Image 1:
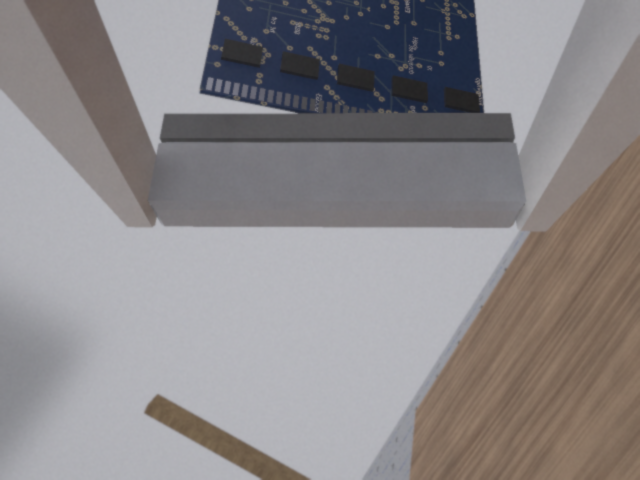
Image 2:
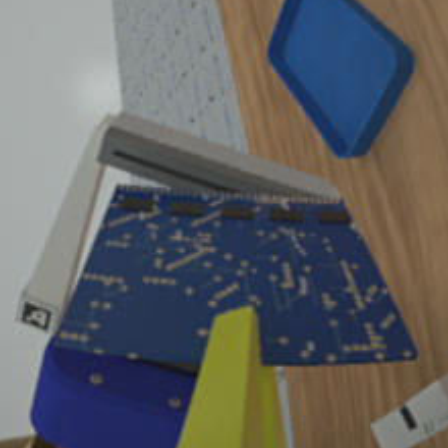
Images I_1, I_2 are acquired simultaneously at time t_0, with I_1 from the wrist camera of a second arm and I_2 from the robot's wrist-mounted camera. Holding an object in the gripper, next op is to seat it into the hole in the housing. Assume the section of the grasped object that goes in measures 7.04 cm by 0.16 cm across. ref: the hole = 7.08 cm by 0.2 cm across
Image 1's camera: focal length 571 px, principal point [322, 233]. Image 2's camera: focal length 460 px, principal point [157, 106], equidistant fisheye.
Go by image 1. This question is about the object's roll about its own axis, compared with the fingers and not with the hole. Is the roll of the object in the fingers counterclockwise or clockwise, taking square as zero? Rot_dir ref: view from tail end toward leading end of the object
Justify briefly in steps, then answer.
Across its leading end, its midline runs from [205, 93] to [480, 148]
Square in the fingers, that would run from [230, 44] to [437, 180]
So it's rolled about 29° clockwise
Answer: clockwise
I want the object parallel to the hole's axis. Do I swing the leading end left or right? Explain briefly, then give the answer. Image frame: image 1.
Leading end at [349, 121]
30 mm back along its center line: [353, 30]
If it were straight, that would be at [348, 31]
The difference has a component of 5.0 px right
At about 3.83 px/mm, that's 5.0 / 3.83 = 1.3 mm
Its tail end leans asin(1.3 / 30) = 2° that way, so its leading end points left
Answer: right
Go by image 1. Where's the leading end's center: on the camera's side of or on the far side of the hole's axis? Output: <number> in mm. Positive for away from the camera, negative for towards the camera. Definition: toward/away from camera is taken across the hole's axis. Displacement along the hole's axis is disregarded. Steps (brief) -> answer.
Image 1: leading end at [349, 121], hole at [336, 127]
Image 2: leading end at [231, 194], hole at [222, 189]
Let g be the gap along the axis, d the offset away from image 1's camera, and s the offset to the right in image 1
s ≈ 3.1 mm
In image 1 it looks 1.3 mm out along the axis: 0.78 g - 0.62 d + 0.01 s = 1.3
In image 2 it looks 1.7 mm out along the axis: 0.44 g - 0.85 d + 0.29 s = 1.7
Solving: g = 1.5 mm, d = -0.2 mm
Answer: -0.2
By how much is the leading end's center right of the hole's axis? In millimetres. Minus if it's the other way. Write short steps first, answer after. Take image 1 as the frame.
Leading end at [349, 121], hole at [336, 127]
Gap along the axis ≈ 1.6 mm
Pushed straight in, it lands at [349, 127]
Its miss has a component of 13.1 px right
Scale that way ≈ 4.24 px/mm
Offset = 13.1 / 4.24 = 3.1 mm
Answer: 3.1
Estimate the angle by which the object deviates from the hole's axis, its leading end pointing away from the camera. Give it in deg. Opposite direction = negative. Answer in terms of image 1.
0
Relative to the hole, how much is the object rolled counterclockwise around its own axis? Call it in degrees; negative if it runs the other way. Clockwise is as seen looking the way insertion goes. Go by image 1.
15
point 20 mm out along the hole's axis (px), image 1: [336, 64]
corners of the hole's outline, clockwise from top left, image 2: [116, 149], [323, 218], [321, 223], [115, 155]
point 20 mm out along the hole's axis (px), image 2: [221, 222]
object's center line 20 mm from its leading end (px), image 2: [234, 230]
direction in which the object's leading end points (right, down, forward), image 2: [0.10, -0.30, 0.95]
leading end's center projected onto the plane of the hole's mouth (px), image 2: [231, 192]
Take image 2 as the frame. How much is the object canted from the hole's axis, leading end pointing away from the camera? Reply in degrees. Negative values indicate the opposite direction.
-1
